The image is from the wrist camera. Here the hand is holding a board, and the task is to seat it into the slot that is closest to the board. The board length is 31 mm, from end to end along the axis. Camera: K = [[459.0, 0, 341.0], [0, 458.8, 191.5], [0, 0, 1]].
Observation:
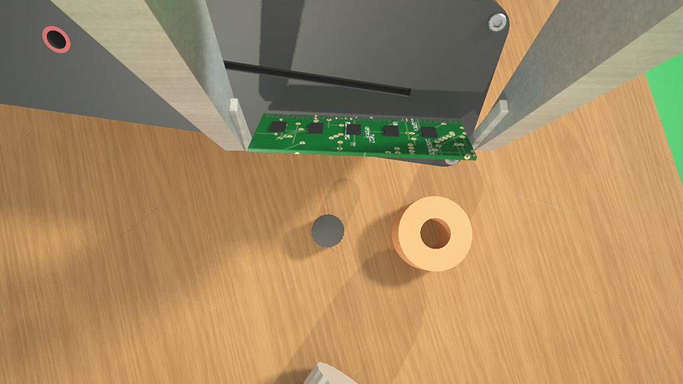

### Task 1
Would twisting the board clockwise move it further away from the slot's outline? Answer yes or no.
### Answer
No
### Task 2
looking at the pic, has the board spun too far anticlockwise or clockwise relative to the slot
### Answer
anticlockwise
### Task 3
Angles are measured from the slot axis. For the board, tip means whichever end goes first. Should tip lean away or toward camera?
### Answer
toward
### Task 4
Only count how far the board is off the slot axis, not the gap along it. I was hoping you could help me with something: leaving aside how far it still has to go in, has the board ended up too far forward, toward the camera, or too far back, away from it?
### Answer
back
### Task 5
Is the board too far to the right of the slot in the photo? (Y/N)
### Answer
Y
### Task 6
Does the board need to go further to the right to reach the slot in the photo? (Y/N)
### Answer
N
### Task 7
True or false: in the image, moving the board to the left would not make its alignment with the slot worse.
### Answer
True
